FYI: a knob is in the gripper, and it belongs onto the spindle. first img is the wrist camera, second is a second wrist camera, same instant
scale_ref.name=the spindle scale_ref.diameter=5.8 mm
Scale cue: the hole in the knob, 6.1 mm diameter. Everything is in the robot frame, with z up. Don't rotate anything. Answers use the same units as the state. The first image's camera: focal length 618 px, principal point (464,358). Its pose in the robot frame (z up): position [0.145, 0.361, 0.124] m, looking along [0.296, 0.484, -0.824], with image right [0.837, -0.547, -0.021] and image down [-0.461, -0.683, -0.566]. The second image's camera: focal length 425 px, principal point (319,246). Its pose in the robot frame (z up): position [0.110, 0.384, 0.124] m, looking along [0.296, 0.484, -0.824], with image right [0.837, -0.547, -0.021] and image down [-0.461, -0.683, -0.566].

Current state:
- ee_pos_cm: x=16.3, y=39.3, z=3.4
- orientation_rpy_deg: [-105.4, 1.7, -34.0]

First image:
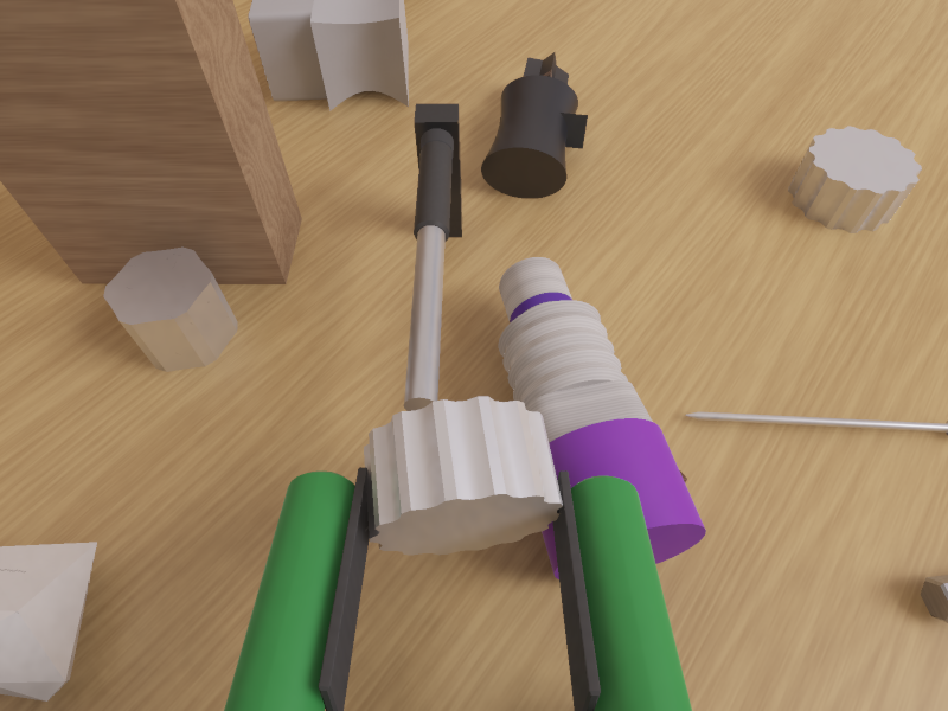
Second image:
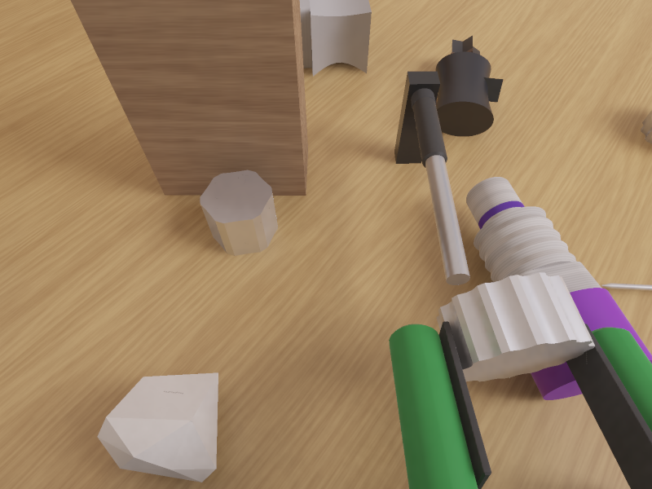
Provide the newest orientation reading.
[-105.4, 1.7, -34.0]
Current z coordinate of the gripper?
3.4
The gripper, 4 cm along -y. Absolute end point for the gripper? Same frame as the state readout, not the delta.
x=16.3, y=35.3, z=3.4
